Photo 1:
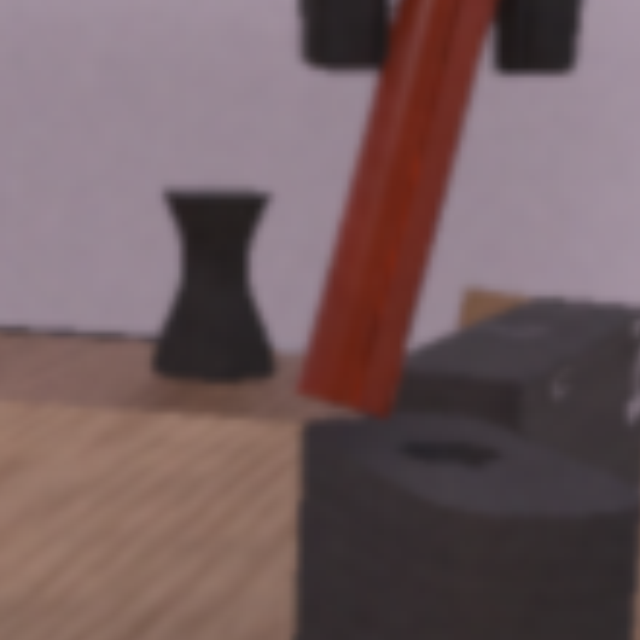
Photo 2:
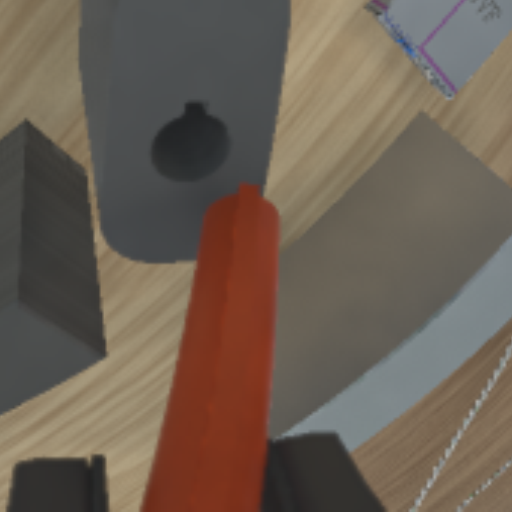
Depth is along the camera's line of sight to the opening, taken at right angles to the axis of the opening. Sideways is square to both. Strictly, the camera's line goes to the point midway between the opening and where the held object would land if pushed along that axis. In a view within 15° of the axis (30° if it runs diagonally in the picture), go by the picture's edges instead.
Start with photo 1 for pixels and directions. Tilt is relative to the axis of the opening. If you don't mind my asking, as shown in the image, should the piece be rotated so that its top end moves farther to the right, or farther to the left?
Its top end should move 13° farther to the left.
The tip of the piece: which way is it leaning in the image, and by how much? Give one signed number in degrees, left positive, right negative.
13°
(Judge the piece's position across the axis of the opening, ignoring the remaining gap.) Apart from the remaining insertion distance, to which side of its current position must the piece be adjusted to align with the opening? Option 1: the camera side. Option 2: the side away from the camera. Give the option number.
1
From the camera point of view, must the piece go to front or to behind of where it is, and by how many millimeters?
To front, 5.7 mm
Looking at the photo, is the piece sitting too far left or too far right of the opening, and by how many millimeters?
Too far left, 9.8 mm
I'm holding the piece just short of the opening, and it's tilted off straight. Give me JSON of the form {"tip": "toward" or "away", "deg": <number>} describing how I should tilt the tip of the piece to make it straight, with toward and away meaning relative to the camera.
{"tip": "away", "deg": 13}
